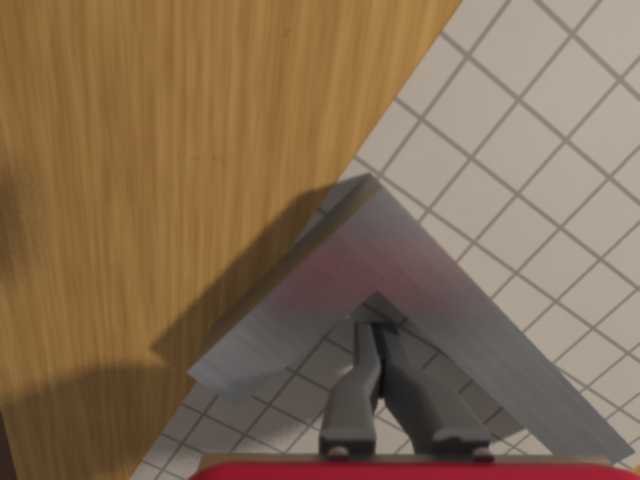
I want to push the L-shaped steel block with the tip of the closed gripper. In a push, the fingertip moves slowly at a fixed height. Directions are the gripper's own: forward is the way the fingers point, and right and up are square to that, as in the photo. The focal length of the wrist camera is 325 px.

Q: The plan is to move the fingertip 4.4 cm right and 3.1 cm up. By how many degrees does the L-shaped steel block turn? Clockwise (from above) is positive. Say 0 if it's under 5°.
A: 0
